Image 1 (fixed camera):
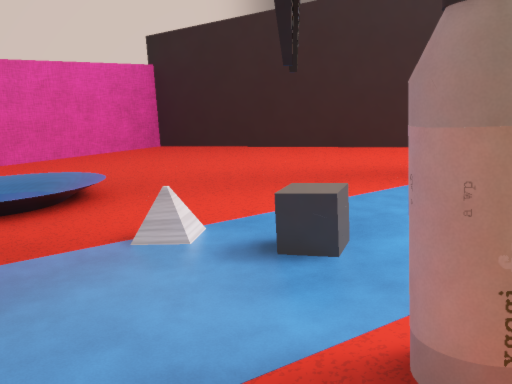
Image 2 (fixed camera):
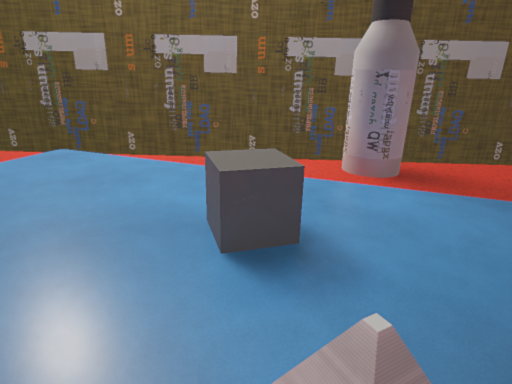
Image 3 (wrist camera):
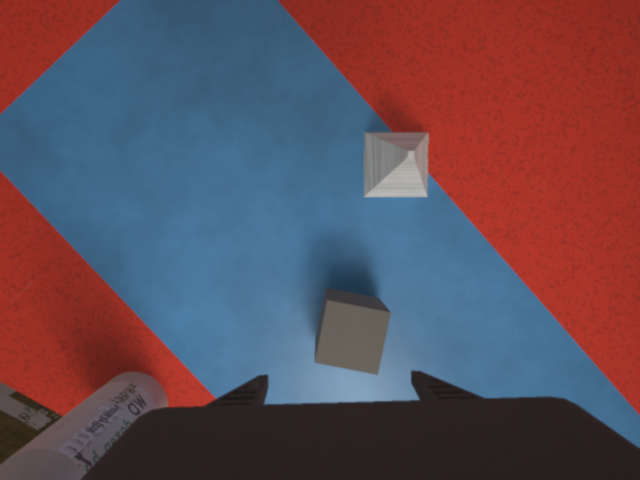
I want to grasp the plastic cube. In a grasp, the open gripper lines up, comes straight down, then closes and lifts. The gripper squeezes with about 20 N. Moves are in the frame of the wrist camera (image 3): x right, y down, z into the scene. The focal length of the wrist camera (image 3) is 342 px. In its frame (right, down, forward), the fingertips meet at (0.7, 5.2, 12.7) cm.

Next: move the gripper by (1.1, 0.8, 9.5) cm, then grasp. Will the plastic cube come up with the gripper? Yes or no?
Yes
